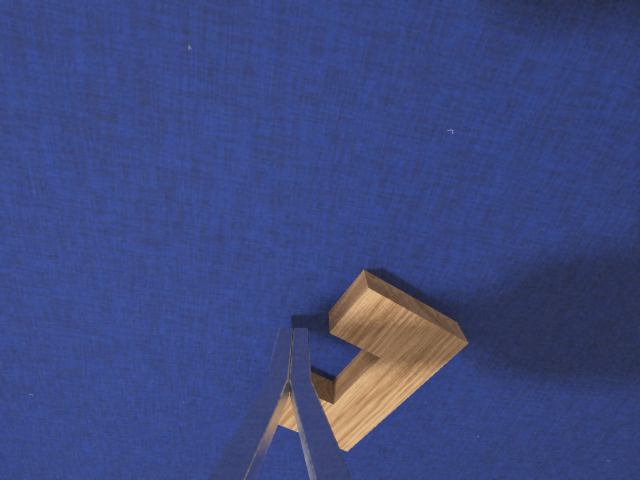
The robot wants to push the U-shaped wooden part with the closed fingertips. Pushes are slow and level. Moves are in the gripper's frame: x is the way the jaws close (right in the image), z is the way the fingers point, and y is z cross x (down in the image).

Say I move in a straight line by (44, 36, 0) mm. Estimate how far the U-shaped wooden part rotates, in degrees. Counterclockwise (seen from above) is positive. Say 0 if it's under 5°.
0

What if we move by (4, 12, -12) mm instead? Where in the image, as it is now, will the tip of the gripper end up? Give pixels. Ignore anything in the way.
(301, 373)
